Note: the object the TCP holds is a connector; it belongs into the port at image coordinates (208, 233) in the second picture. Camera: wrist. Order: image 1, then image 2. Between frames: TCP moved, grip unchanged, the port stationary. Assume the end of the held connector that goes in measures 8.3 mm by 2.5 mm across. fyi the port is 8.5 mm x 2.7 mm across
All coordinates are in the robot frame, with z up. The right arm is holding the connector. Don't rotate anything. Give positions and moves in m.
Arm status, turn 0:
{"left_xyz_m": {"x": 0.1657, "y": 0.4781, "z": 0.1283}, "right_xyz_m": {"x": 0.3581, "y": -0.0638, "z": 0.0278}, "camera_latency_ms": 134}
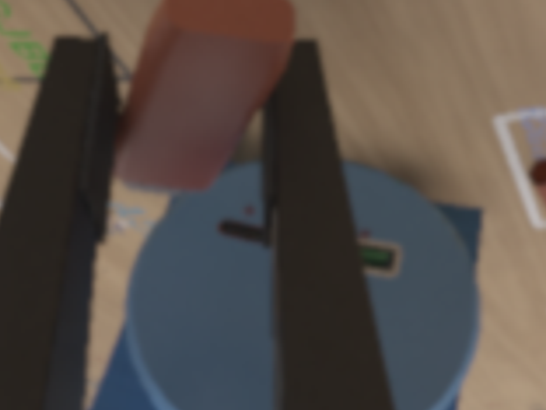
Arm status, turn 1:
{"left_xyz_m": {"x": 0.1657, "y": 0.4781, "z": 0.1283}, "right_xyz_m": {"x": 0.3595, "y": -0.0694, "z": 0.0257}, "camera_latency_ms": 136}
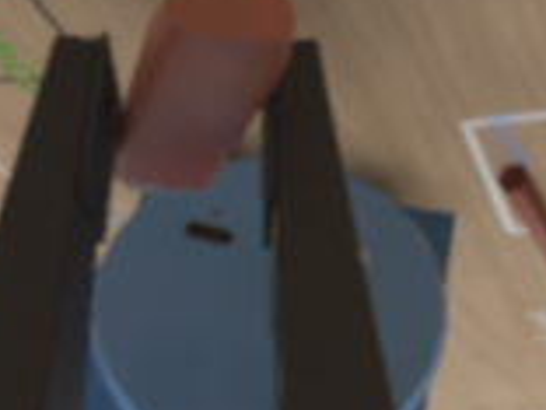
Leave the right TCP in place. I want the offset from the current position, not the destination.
{"x": 0.0000, "y": 0.0000, "z": 0.0000}

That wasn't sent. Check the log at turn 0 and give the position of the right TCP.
{"x": 0.3581, "y": -0.0638, "z": 0.0278}

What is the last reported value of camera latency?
136 ms
